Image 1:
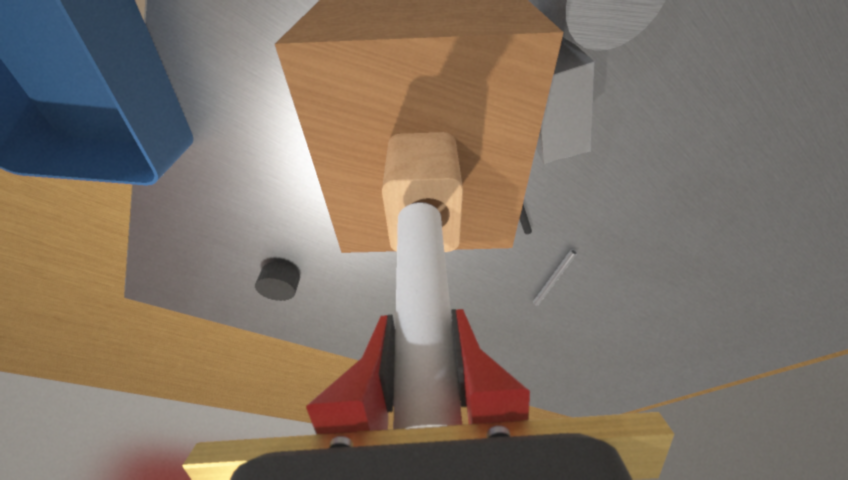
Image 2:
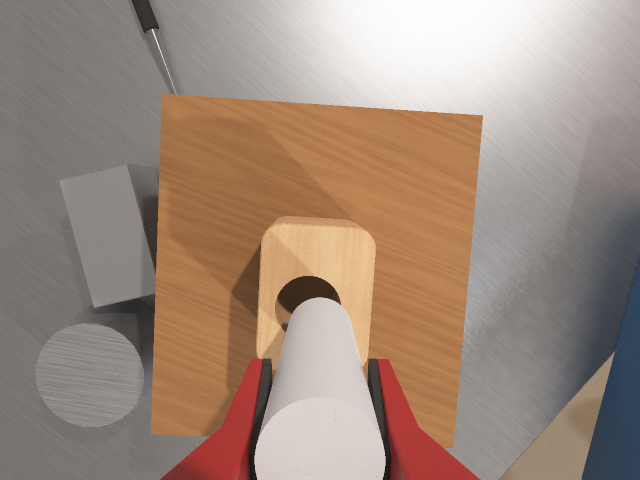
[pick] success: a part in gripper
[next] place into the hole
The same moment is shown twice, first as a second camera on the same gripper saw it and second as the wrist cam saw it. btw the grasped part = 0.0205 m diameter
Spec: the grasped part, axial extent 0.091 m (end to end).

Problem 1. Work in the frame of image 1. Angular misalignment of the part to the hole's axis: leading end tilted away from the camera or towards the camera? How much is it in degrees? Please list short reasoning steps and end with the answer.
Leading end at (419, 217)
50 mm back along its center line: (423, 310)
If it were straight, that would be at (419, 308)
The difference has a component of 2.2 px away from the camera
At about 1.46 px/mm, that's 2.2 / 1.46 = 1.5 mm
Its tail end leans asin(1.5 / 50) = 2° that way, so its leading end points towards the camera
Final answer: towards, 2°

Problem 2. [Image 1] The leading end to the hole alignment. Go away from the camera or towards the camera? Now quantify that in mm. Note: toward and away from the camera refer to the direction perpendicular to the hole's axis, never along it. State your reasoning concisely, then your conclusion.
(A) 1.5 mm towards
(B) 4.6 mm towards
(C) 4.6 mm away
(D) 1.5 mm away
Image 1: leading end at (419, 217), hole at (427, 215)
Image 2: leading end at (319, 328), hole at (308, 308)
Let g be the gap along the axis, d the offset away from image 1's camera, and s the offset to the right in image 1
s ≈ -4.2 mm
In image 1 it looks 1.0 mm out along the axis: 0.66 g + 0.75 d + 0.01 s = 1.0
In image 2 it looks 6.4 mm out along the axis: 0.22 g - 0.97 d - 0.11 s = 6.4
Solving: g = 6.8 mm, d = -4.6 mm
Final answer: C
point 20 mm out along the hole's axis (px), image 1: (428, 244)
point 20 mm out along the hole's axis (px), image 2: (308, 323)
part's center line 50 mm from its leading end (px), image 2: (319, 377)
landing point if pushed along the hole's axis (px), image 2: (319, 323)
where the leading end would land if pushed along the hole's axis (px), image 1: (419, 208)

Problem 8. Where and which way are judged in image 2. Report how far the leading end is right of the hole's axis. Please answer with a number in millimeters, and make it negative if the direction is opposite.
3.8

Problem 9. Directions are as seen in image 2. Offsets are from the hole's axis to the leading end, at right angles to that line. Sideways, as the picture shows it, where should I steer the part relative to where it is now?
Further left
